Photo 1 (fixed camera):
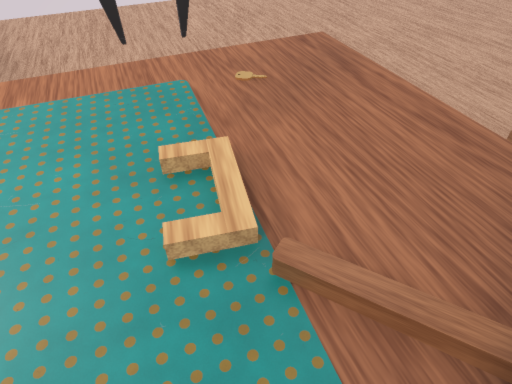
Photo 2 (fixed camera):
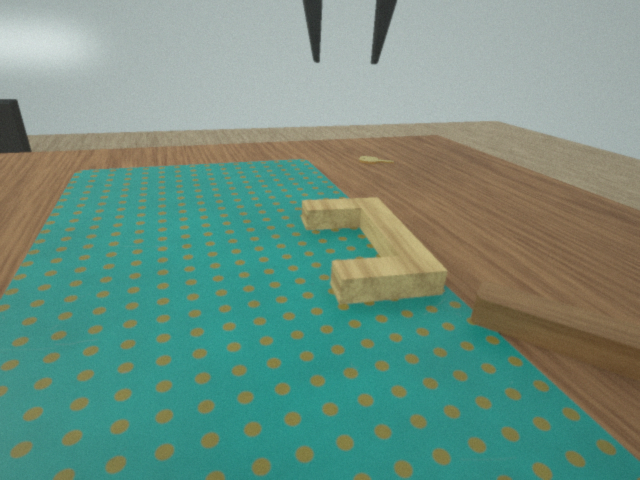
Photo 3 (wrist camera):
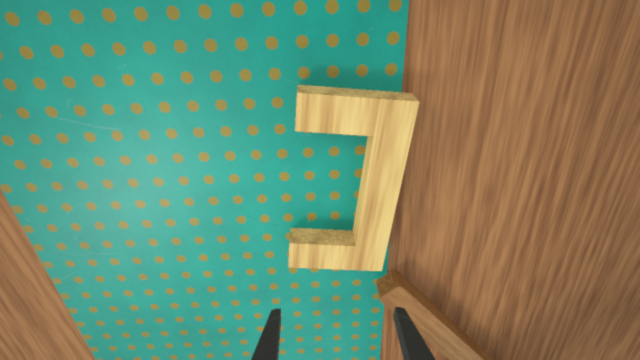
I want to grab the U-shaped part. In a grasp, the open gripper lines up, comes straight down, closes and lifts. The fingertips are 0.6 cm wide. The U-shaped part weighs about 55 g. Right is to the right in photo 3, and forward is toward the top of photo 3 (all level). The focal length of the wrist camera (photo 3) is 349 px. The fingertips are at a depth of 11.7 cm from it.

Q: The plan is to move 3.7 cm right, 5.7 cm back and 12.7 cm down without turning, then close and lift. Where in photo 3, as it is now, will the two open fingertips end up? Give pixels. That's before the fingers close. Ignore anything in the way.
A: [347, 222] and [398, 222]

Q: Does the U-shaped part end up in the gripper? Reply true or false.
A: true

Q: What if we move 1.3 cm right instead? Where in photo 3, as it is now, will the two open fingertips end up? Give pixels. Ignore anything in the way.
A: [320, 312] and [432, 310]
